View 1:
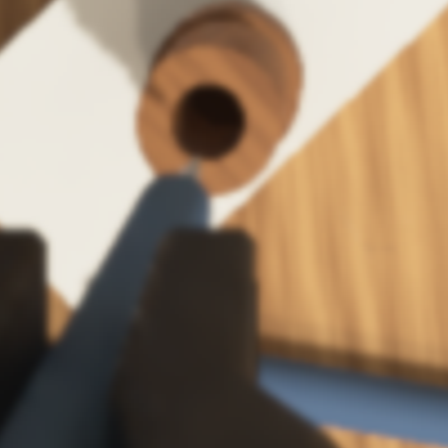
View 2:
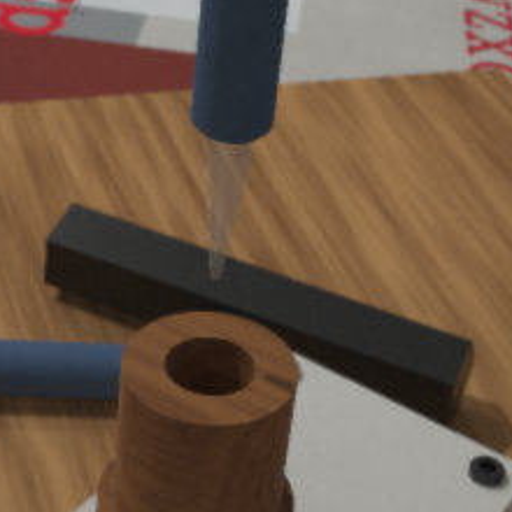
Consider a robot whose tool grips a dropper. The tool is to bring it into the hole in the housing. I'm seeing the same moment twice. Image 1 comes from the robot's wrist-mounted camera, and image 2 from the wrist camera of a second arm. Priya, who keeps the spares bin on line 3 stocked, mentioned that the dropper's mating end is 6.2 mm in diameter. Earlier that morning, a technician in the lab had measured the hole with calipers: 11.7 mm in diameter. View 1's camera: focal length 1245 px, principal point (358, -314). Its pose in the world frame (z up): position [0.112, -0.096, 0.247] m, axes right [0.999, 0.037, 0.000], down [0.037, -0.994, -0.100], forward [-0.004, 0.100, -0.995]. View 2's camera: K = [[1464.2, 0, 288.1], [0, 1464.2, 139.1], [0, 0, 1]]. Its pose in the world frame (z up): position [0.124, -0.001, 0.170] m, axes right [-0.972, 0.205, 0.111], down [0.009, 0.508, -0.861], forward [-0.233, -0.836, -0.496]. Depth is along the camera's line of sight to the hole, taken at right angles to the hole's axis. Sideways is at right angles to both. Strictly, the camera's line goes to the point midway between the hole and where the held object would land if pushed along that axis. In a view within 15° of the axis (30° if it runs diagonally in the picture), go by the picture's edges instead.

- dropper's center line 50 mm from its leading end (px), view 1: (133, 299)
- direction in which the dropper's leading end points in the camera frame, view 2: [-0.11, 0.86, 0.50]
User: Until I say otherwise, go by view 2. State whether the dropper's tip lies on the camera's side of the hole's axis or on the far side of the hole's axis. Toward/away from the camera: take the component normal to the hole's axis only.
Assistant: far side
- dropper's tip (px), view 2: (215, 276)
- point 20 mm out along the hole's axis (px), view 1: (190, 158)
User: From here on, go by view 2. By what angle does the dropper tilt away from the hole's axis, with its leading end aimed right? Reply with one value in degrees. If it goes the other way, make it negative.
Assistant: 0
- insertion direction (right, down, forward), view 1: [0.00, 0.10, 0.99]
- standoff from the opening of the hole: 11.9 mm
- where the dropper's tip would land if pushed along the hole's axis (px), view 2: (207, 352)
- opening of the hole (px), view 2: (210, 365)
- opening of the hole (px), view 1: (208, 122)
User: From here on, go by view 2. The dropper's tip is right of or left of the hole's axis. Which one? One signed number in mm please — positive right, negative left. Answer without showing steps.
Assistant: -0.6
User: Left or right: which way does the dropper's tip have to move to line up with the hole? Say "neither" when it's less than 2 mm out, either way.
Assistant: neither
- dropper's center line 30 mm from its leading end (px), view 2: (238, 60)
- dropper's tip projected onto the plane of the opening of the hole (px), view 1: (207, 139)
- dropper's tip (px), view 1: (197, 161)
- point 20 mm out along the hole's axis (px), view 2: (224, 234)
